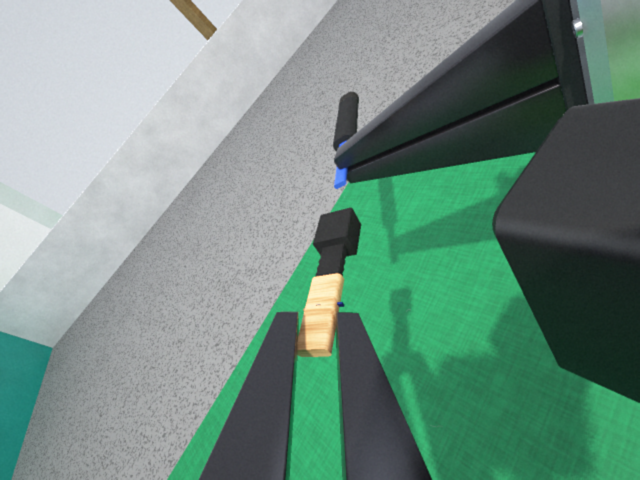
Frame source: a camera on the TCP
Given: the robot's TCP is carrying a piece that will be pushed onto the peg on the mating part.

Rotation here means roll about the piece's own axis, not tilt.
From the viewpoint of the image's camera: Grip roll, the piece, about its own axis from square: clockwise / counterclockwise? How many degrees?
28° counterclockwise

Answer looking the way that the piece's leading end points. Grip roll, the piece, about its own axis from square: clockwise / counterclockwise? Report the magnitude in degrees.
28° counterclockwise

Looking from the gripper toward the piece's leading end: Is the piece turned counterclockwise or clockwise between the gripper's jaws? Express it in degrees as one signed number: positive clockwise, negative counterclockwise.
-28
